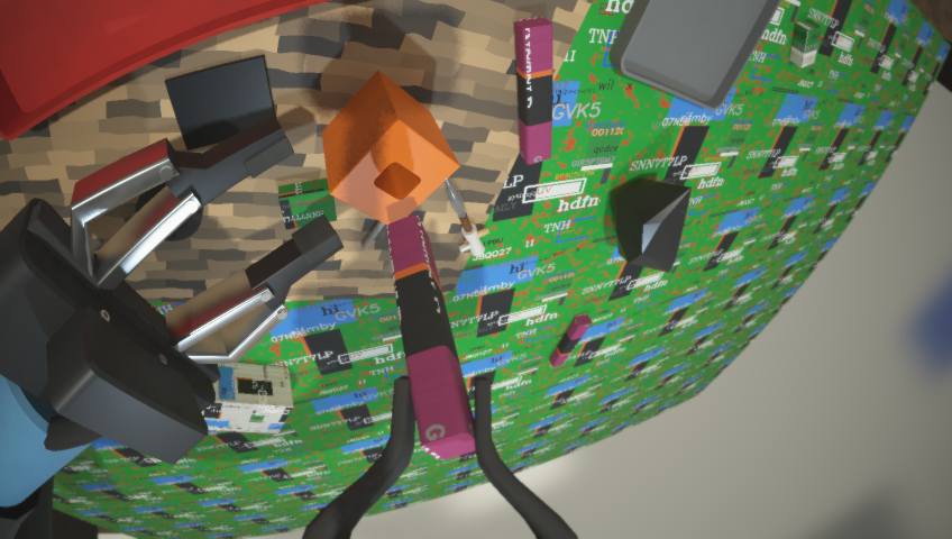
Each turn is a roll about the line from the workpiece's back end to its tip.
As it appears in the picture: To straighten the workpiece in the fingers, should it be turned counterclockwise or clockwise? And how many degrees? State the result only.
clockwise, 15°
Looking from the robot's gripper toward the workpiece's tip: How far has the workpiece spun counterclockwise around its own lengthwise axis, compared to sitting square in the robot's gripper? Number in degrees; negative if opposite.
15
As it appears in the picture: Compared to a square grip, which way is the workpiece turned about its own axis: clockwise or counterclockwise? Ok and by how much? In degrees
counterclockwise, 15°
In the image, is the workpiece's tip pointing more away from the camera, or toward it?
away
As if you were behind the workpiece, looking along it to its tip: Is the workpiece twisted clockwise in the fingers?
no
